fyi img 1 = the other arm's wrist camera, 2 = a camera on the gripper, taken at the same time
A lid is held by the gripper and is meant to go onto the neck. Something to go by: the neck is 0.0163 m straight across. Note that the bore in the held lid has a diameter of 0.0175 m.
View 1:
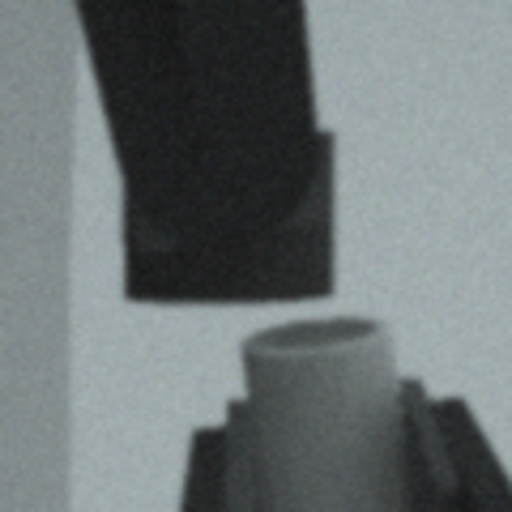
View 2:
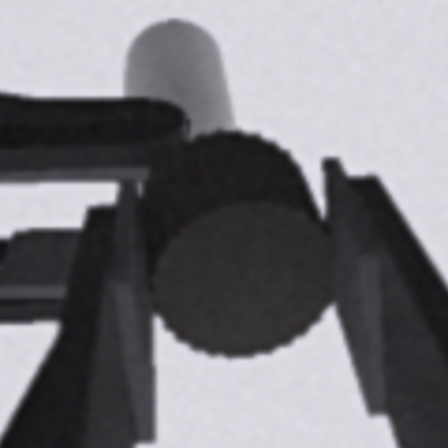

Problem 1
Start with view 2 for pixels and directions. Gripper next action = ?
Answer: Swing the lid's back end 4.6° left and 7.0° towards the camera, pivoting on its leading end. Move the lid 5 mm left and 8 mm away from the camera. Then push it straight on.
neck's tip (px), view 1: (316, 333)
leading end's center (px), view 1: (229, 295)
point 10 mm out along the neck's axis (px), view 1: (304, 239)
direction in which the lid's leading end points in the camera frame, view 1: [0.00, 0.98, 0.21]
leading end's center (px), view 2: (223, 206)
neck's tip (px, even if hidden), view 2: (188, 252)
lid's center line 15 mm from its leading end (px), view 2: (243, 271)
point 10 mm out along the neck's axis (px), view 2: (191, 288)
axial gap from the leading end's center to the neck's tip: 4 mm
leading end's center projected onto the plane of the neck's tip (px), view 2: (221, 192)
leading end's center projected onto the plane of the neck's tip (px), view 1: (234, 334)
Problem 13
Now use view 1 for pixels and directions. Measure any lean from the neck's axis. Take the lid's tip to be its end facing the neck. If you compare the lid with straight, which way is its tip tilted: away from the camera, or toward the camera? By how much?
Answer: Toward the camera, 5.0 degrees
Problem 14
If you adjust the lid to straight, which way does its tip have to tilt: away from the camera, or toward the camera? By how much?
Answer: Away from the camera, 5.0 degrees
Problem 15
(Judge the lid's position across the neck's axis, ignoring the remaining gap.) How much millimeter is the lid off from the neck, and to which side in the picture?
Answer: 9 mm to the left
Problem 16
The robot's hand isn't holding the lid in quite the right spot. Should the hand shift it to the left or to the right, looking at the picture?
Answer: It should shift it to the right.
